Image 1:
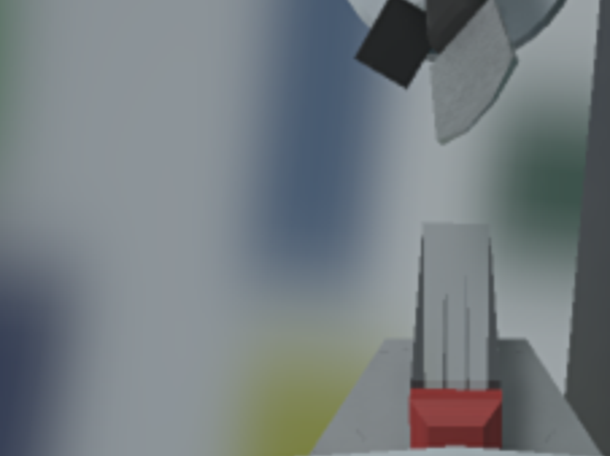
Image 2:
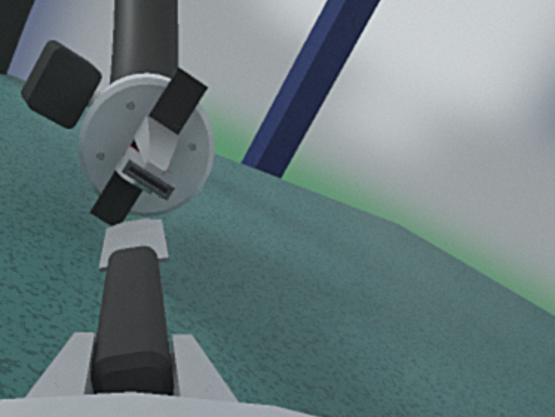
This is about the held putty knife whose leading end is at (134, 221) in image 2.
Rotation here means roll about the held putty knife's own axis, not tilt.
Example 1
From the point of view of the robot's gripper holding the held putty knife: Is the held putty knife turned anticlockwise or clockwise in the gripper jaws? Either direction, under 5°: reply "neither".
anticlockwise

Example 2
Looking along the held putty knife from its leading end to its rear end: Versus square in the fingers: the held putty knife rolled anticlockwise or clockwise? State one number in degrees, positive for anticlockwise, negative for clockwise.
-11

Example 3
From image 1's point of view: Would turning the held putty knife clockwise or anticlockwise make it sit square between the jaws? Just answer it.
anticlockwise

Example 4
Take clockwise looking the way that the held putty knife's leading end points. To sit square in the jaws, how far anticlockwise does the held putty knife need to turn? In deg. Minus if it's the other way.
-11
